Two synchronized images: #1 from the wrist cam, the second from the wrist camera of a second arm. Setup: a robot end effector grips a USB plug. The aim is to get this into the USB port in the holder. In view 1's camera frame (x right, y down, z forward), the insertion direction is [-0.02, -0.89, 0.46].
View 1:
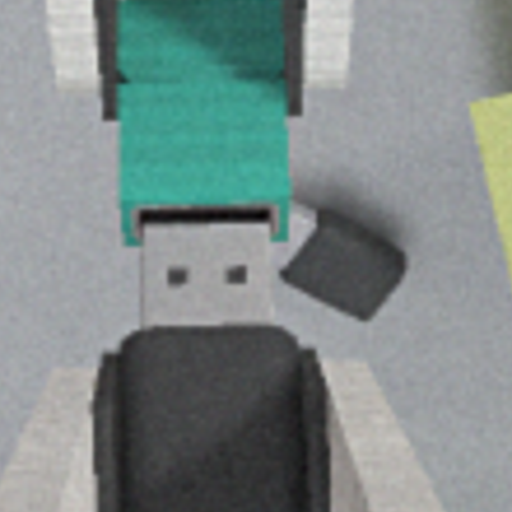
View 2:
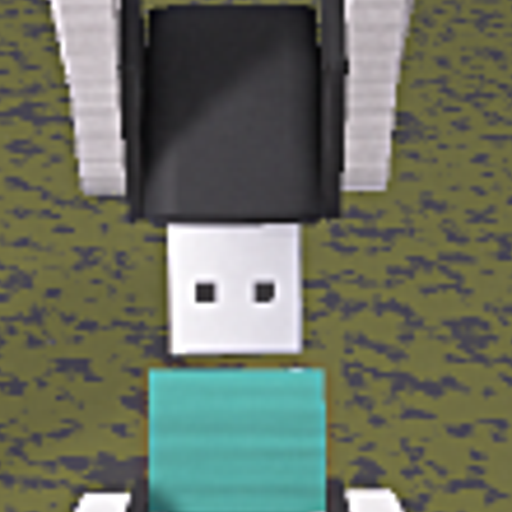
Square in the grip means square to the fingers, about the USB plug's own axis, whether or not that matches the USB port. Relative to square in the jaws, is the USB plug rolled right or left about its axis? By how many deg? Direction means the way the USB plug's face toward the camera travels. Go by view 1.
0 degrees

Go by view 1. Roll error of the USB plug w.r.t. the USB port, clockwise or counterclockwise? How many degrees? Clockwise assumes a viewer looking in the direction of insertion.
0 degrees

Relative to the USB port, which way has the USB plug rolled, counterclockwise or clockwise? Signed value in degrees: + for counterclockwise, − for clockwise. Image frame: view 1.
0
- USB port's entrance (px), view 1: (205, 221)
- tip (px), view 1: (205, 234)
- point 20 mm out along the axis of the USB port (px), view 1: (210, 413)
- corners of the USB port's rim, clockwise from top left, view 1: (136, 209), (273, 205), (272, 234), (139, 237)
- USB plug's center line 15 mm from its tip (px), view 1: (209, 377)
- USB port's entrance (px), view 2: (236, 370)
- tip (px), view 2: (236, 354)
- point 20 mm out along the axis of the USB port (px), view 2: (233, 151)
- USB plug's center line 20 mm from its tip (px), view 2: (233, 136)
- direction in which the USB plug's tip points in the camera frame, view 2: [0.01, 1.00, 0.05]
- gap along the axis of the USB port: 1 mm
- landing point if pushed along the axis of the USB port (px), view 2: (236, 370)
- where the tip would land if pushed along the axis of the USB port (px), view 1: (205, 221)
